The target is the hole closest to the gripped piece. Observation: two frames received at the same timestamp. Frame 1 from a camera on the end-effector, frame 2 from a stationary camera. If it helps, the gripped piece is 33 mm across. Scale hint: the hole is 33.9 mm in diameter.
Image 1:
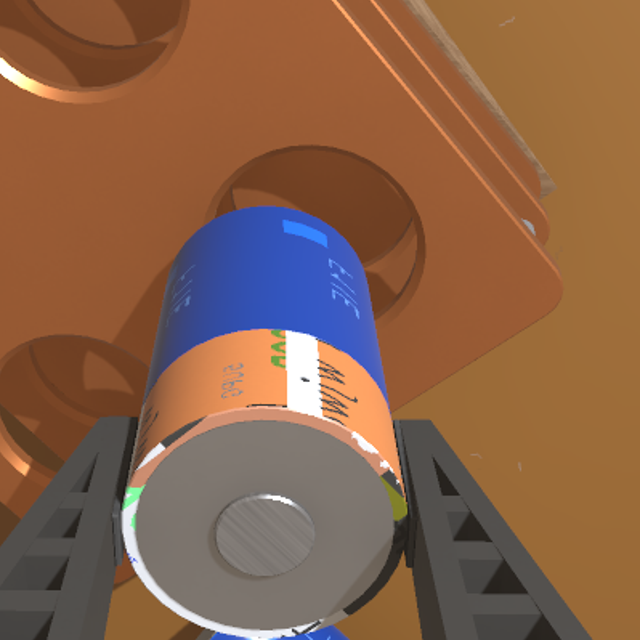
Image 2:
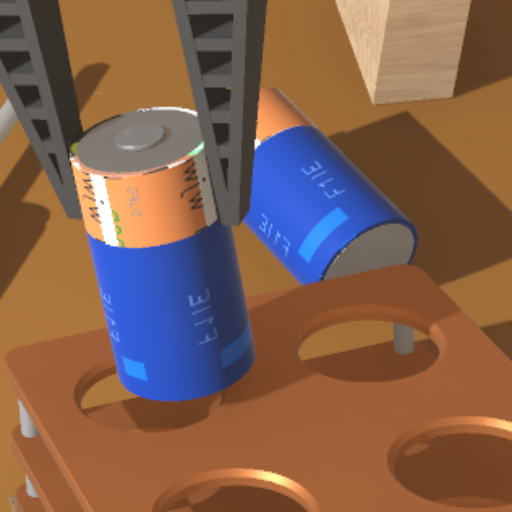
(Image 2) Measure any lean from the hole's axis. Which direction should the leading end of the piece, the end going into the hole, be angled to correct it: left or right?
left
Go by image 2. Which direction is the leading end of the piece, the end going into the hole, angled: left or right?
right
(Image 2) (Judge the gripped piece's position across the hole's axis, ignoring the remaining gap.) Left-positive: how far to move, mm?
9.0 mm
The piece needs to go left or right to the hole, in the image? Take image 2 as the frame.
Left
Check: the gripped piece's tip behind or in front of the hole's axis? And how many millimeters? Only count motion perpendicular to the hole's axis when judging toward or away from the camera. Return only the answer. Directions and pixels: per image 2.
3.5 mm behind
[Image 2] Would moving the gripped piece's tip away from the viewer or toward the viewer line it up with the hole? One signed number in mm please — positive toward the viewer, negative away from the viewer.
3.5
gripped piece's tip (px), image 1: (267, 300)
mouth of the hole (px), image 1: (312, 251)
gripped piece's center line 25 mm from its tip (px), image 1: (266, 376)
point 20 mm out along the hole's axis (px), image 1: (301, 312)
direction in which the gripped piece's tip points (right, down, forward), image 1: [0.00, -0.47, 0.88]
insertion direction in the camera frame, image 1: [0.11, -0.51, 0.85]
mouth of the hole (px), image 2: (150, 390)
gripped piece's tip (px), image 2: (186, 363)
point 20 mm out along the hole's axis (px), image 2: (145, 319)
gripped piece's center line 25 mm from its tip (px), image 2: (168, 274)
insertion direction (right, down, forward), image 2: [0.12, 0.87, 0.47]
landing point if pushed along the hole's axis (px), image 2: (187, 381)
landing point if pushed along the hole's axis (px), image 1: (270, 285)
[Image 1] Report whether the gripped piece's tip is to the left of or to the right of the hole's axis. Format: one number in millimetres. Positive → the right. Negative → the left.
-5.6
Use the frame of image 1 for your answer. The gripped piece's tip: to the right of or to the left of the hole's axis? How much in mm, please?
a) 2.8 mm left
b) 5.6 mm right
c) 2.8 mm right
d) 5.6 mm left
d
